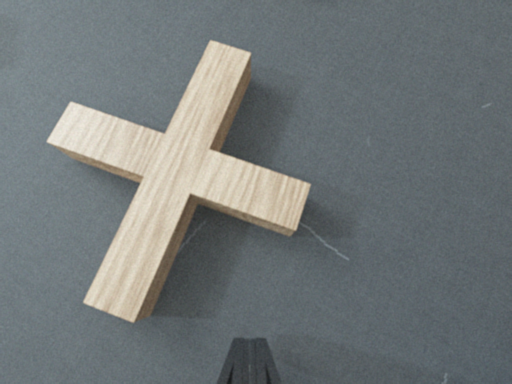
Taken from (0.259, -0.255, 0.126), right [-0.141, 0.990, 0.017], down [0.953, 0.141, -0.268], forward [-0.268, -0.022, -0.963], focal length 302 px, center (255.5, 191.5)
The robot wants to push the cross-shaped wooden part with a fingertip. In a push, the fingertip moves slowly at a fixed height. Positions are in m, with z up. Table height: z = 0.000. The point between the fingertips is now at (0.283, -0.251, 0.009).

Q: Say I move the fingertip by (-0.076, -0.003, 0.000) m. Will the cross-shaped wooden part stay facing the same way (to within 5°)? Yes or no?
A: No
